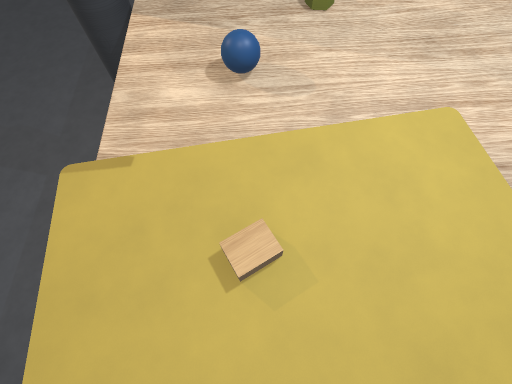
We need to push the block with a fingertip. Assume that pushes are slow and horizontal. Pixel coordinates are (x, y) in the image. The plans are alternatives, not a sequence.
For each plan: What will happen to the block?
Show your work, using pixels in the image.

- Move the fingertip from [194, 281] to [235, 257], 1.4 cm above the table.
Center of mass: [251, 249]
The line of the push goes through the center of mass.
That leaves almost no lever to turn it.
Answer: It slides along with almost no turn.

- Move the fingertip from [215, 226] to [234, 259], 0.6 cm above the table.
Center of mass: [251, 249]
Looking along the push, its line passes 1.6 cm right of the center of mass.
Pushing on the right turns it counterclockwise.
Answer: It slides, and turns counterclockwise by about 35° (seen from above).

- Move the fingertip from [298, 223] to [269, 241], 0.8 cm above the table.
Center of mass: [251, 249]
Looking along the push, its line passes 0.2 cm left of the center of mass.
That leaves almost no lever to turn it.
Answer: It slides along with almost no turn.

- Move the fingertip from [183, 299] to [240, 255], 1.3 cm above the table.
Center of mass: [251, 249]
The line of the push goes through the center of mass.
That leaves almost no lever to turn it.
Answer: It slides along with almost no turn.
